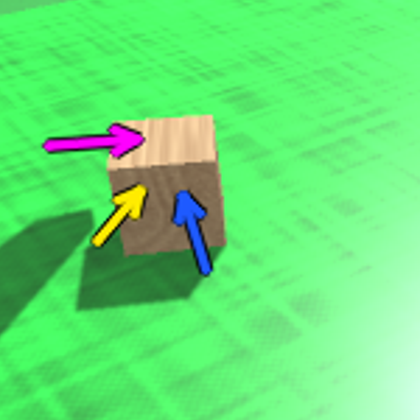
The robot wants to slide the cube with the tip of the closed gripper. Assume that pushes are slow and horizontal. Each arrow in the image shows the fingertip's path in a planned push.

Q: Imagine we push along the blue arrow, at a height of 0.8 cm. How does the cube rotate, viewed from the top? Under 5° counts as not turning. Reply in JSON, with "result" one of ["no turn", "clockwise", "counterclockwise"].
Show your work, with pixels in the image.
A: The push goes from (206, 270) to (183, 196).
In the image, it goes mostly up.
The center of mass is at (170, 183). Projected to the push's height, it's at (173, 201).
The push's line passes right of the center of mass.
Pushing up, right of the center of mass, turns it counterclockwise.
Answer: {"result": "counterclockwise"}
